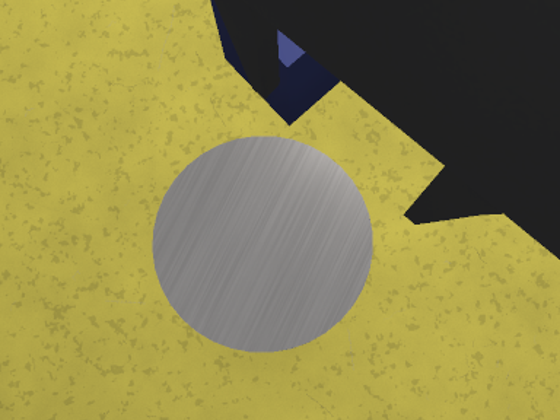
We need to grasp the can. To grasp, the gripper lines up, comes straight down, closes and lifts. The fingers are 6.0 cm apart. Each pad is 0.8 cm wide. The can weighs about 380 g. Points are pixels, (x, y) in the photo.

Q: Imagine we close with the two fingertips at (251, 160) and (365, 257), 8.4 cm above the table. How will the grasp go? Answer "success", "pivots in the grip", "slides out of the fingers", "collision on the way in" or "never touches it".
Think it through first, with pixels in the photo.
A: Way in: a finger hits the can at (372, 252).
Answer: collision on the way in
